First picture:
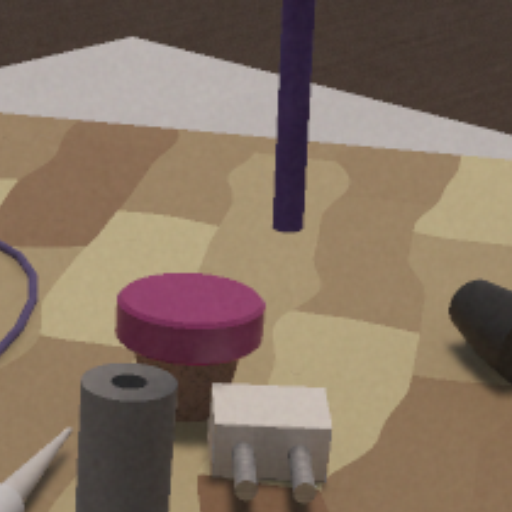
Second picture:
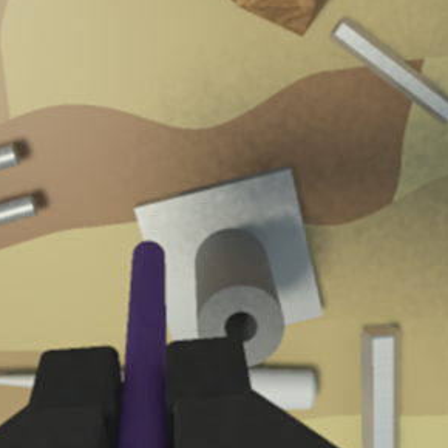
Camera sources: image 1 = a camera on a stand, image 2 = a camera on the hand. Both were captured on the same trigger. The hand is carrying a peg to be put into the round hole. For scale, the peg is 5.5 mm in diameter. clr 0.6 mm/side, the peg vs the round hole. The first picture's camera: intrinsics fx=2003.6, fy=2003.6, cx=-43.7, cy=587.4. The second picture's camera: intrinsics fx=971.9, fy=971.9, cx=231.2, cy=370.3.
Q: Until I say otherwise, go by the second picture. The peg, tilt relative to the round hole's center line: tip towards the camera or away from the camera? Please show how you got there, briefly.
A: If it were straight, the peg would be seen about 17° from end-on
It's seen about 20° from end-on
Its tail end leans 20 - 17 = 3° away from the camera, so its tip points towards the camera
=> towards

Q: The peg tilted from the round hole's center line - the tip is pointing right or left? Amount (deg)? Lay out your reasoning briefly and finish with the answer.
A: Tip at [148, 256]
50 mm back along its center line: [144, 400]
If it were straight, that would be at [135, 384]
The difference has a component of 8.1 px right
At about 8.6 px/mm, that's 8.1 / 8.6 = 0.9 mm
Its tail end leans asin(0.9 / 50) = 1° that way, so its tip points left
=> left, 1°

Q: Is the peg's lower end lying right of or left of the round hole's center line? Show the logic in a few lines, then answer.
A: Tip at [148, 256], round hole at [240, 327]
Gap along the axis ≈ 26.6 mm
Pushed straight in, it lands at [153, 214]
Its miss has a component of 82.1 px left
Scale that way ≈ 5.18 px/mm
Offset = 82.1 / 5.18 = 15.8 mm
=> left

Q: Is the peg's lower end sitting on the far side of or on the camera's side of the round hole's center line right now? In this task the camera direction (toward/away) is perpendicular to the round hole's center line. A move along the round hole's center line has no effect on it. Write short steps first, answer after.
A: The second picture: tip at [148, 256], round hole at [240, 327]
The first picture: tip at [287, 227], round hole at [129, 381]
Let g be the gap along the axis, d the offset away from the second picture's camera, and s the offset to the right in the second picture
s ≈ -15.8 mm
In the second picture it looks -13.7 mm out along the axis: 0.37 g + 0.92 d + 0.1 s = -13.7
In the first picture it looks 28.6 mm out along the axis: 0.92 g + 0.08 d - 0.39 s = 28.6
Solving: g = 26.5 mm, d = -23.8 mm
=> camera's side
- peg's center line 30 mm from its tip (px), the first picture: [296, 59]
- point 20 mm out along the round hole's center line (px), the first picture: [135, 276]
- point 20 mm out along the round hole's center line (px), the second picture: [247, 367]
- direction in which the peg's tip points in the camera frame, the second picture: [-0.07, -0.44, 0.89]
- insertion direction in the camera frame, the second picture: [-0.05, -0.41, 0.91]
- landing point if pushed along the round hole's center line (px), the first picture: [274, 366]

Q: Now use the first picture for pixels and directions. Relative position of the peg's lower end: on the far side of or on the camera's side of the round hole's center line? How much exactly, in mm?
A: far side, 11.5 mm

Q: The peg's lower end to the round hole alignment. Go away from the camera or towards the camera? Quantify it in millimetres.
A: towards, 11.5 mm
